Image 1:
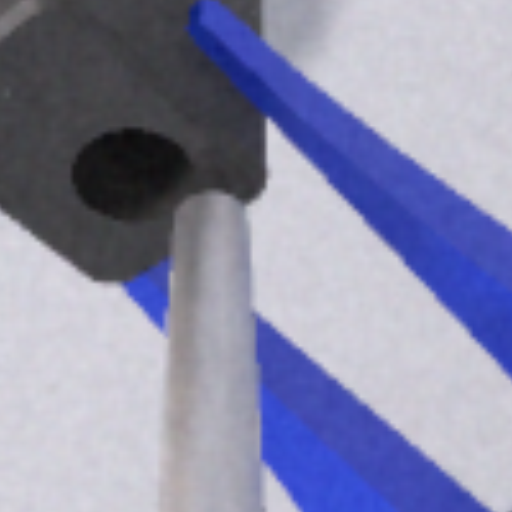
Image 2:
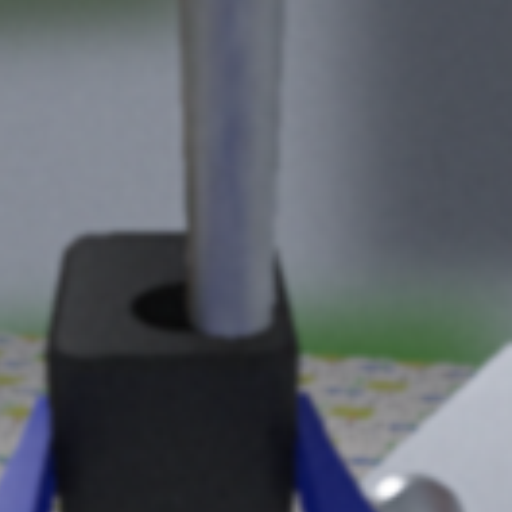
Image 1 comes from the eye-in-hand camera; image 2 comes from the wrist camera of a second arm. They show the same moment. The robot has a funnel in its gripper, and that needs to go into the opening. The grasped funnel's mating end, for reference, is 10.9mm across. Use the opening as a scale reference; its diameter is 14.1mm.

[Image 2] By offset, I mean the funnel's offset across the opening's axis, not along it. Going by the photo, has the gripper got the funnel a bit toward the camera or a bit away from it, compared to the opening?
A bit toward the camera, 9.0 mm.
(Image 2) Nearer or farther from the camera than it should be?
nearer
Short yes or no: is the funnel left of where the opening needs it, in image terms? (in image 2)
No
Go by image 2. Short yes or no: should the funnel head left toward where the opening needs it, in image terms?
Yes
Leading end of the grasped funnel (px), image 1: (211, 220)
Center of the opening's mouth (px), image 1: (132, 176)
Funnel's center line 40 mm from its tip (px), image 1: (210, 498)
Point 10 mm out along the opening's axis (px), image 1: (128, 235)
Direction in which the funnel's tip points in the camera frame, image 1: [-0.03, -0.77, 0.64]
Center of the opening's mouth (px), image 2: (191, 306)
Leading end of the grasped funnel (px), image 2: (230, 317)
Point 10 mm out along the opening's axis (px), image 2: (190, 224)
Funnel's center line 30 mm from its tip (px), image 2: (231, 39)
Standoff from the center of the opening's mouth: 2.9 mm
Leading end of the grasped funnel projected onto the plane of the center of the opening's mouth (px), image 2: (230, 341)
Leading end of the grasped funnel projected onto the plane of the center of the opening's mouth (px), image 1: (211, 204)
